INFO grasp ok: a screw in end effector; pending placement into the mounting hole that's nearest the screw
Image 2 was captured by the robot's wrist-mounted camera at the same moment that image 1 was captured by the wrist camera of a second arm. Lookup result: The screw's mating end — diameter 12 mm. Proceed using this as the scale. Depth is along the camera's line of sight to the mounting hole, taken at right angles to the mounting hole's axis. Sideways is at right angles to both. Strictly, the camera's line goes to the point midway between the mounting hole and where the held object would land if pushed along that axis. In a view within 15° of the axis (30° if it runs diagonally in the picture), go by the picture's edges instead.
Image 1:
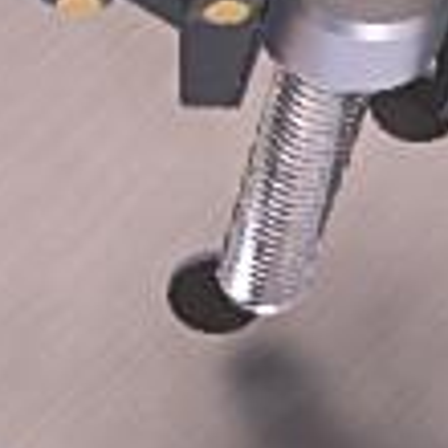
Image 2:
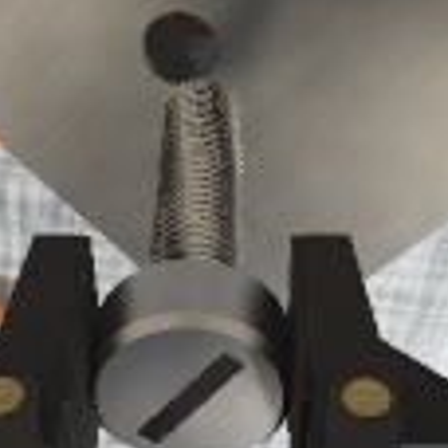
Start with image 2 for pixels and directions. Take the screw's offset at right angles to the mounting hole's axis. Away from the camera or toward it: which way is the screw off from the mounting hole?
away
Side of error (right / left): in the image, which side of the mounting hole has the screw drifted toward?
Right
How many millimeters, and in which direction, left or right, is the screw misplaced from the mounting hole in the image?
7.1 mm, right
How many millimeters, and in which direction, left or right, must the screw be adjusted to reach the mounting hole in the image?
7.1 mm, left
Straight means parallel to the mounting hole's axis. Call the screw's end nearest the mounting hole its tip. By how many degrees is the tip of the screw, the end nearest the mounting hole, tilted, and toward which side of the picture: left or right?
8° to the left
